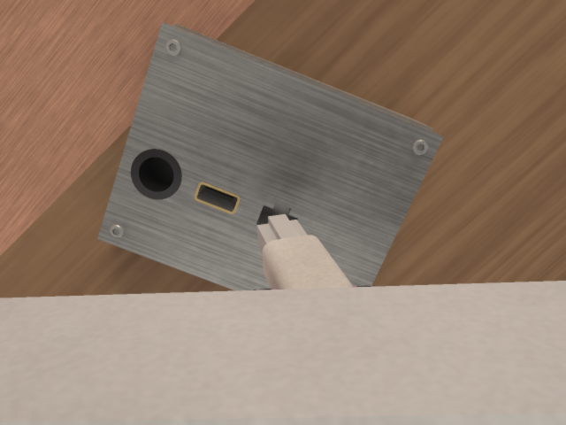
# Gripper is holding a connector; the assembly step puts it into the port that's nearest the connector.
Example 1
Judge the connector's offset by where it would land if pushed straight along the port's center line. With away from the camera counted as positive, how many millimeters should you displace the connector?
3 mm
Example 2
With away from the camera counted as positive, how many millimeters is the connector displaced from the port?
-3 mm
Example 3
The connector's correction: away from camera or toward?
Away from the camera.
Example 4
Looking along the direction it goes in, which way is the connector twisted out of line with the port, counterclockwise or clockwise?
It's twisted 24° counterclockwise out of line.
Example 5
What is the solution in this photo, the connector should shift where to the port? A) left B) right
A
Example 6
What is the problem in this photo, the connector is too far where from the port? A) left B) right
B
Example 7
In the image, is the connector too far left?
No
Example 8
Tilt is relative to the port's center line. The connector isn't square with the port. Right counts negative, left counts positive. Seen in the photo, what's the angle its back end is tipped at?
-18°
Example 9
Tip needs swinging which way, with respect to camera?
Away from the camera.
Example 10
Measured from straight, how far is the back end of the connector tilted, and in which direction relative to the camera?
4°, away from the camera
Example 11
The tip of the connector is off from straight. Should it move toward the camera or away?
away
